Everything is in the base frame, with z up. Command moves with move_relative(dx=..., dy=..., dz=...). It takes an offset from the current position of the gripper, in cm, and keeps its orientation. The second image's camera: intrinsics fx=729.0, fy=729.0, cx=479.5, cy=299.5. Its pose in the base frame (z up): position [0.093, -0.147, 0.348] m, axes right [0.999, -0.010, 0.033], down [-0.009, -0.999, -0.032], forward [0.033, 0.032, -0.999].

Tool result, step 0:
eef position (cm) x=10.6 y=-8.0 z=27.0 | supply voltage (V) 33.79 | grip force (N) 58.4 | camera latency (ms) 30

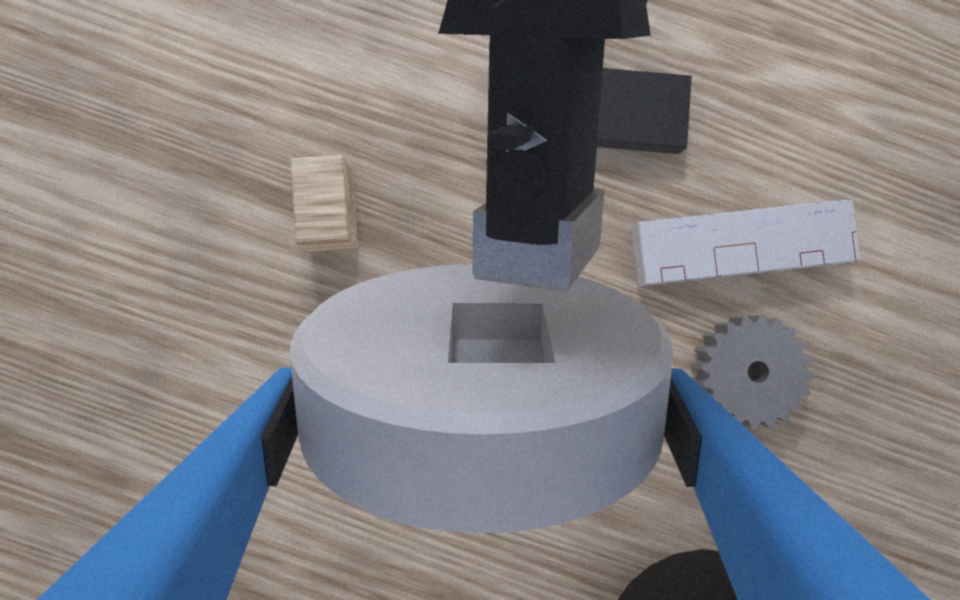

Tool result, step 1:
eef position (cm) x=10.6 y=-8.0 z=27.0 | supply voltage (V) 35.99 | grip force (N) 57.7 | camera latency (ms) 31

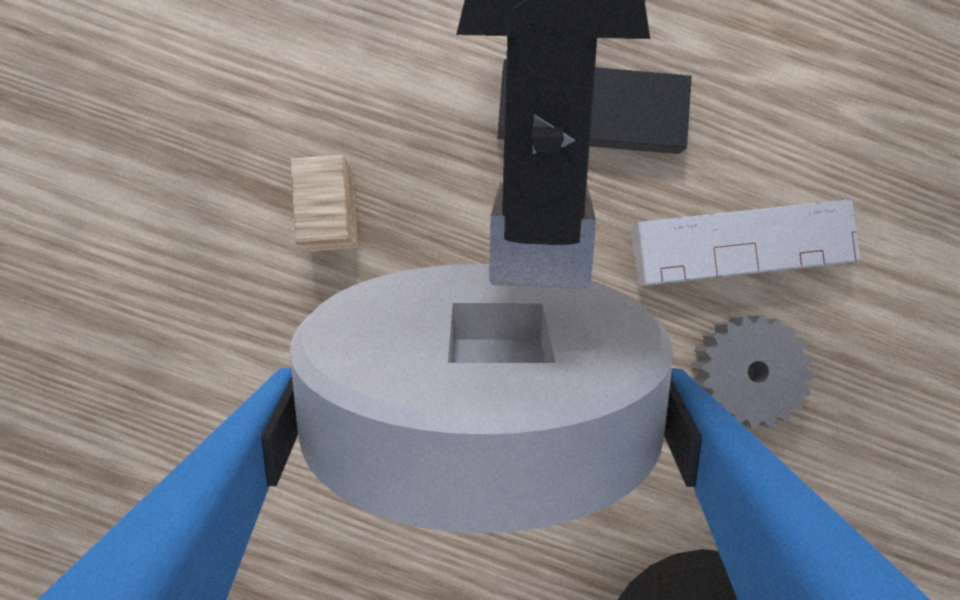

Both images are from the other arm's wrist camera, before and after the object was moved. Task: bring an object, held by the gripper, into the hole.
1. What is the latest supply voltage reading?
35.99 V
